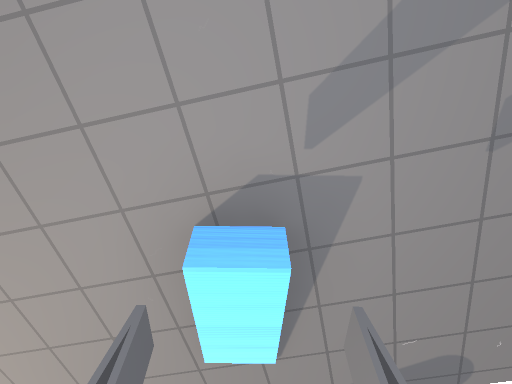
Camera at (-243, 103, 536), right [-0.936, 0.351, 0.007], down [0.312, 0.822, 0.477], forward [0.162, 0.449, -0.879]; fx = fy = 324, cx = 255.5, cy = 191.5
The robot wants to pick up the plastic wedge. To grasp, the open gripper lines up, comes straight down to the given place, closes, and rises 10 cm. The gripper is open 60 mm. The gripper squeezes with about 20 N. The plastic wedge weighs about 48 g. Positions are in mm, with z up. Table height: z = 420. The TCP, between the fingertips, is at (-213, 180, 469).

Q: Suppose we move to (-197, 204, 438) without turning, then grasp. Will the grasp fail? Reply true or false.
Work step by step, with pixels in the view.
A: Open fingertips: (165, 307) and (305, 308)
Their height above the table: 18 mm
Way in: clear.
The fingers overlap it by 4 mm from their tips.
Width at the pads: 38 mm
Once gripped, the pads press on it head-on.
Weight: about 48 g
Center of mass: (239, 297), 5 mm horizontally from the middle of where it's gripped
The pads can hold that.
Answer: false
